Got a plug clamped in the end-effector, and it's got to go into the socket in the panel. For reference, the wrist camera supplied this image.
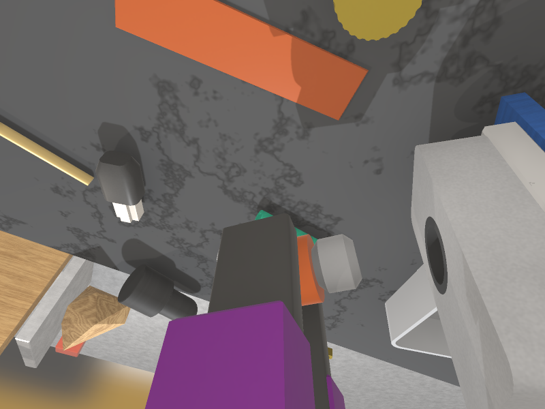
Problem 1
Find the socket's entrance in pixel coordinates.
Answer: (434, 254)

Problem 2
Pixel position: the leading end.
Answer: (357, 259)

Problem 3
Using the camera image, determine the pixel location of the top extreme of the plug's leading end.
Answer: (352, 240)

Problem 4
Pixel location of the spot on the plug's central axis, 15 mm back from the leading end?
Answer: (313, 267)

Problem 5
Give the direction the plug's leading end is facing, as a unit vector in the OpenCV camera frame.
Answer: [0.95, -0.24, -0.22]

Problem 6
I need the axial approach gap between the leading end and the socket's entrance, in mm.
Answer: 23.8 mm

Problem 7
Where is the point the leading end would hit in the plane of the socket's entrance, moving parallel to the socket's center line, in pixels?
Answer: (436, 254)

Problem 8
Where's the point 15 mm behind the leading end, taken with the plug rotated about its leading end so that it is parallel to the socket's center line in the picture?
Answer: (312, 261)

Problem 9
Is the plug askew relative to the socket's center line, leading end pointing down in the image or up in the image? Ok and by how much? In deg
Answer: Up, 8°

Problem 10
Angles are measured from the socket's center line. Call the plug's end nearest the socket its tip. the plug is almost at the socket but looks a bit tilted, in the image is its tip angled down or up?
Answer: its tip is angled up.

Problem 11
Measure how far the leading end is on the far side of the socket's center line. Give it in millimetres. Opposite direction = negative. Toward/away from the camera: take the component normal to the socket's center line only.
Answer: -2.2

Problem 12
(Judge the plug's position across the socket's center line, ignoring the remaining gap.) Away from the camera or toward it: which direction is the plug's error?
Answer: Toward the camera.
